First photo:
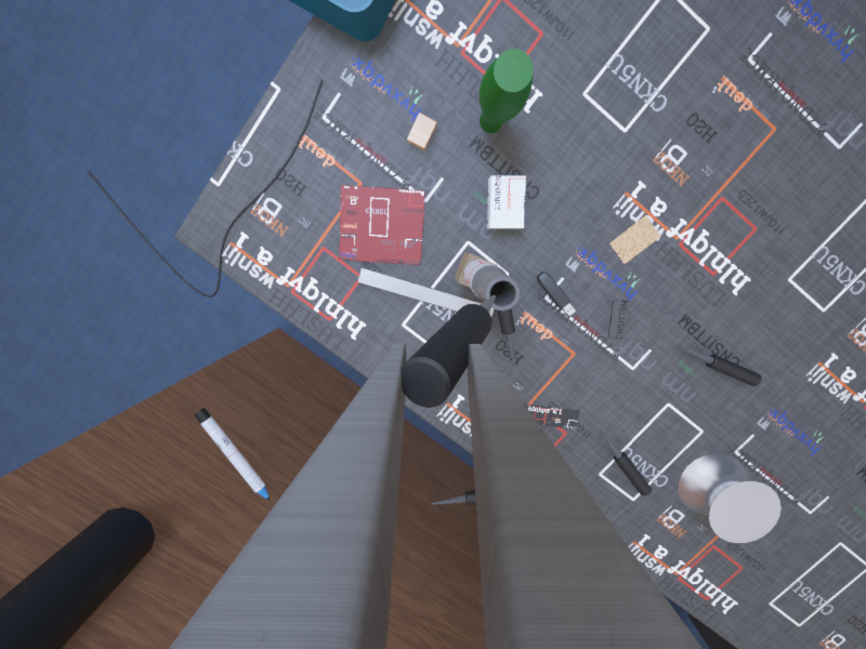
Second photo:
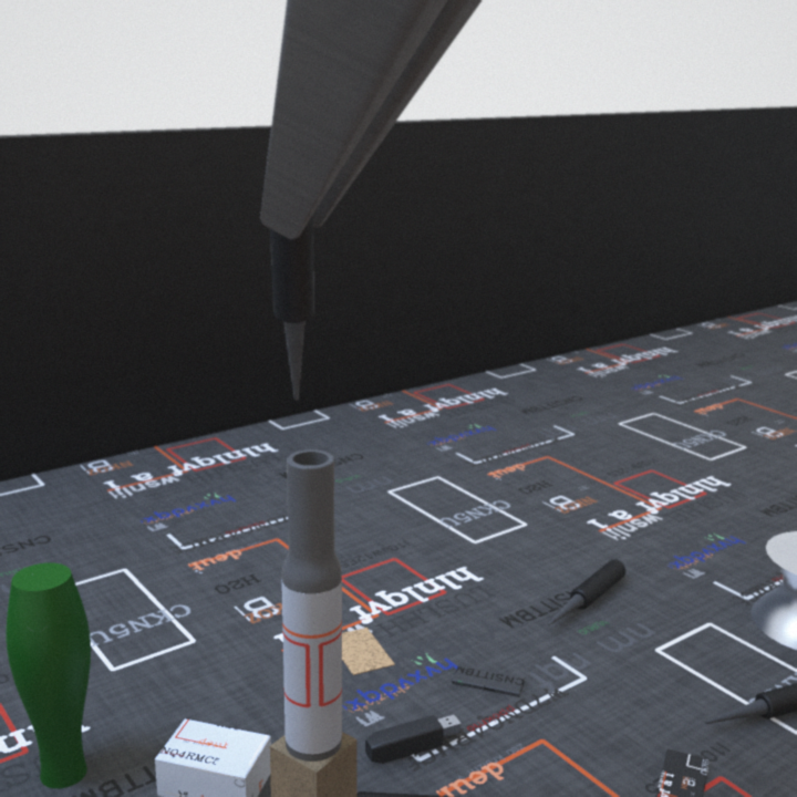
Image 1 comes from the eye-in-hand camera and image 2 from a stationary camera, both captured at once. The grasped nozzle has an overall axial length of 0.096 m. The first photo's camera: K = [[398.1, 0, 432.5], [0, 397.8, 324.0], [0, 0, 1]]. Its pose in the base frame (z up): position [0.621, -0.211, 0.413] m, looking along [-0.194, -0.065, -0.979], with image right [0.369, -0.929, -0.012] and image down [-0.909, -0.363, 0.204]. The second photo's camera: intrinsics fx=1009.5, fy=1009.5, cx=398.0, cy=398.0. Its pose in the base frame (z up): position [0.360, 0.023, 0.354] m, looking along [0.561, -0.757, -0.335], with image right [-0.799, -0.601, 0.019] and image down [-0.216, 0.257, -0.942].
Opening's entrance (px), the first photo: [502, 293]
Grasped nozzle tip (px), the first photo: [494, 296]
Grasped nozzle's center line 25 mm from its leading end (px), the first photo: [482, 311]
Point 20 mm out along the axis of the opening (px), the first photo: [509, 299]
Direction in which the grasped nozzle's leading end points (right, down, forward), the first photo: [0.33, -0.30, 0.89]
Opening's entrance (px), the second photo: [310, 458]
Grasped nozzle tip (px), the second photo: [296, 398]
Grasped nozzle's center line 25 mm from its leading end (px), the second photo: [295, 345]
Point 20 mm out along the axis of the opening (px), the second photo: [310, 411]
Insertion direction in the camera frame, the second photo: [-0.02, 0.94, 0.34]
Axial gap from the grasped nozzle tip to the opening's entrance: 2.81 cm
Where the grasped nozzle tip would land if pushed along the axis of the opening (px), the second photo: [297, 466]
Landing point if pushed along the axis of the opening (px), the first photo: [486, 289]
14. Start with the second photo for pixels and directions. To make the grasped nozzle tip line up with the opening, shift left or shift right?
Right
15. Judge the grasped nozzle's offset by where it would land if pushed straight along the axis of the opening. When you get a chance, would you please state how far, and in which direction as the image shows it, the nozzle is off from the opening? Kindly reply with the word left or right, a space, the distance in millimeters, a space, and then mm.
left 5.2 mm
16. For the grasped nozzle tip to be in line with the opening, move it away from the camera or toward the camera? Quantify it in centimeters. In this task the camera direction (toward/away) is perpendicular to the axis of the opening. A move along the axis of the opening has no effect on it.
Away, 0.74 cm
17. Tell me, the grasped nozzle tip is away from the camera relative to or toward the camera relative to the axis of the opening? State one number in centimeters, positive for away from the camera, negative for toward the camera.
-0.74
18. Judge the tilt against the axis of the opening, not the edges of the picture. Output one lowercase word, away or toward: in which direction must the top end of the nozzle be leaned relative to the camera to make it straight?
away
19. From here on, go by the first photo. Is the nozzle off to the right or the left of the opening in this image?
The left
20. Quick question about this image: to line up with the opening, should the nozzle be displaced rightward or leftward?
It should be displaced rightward.
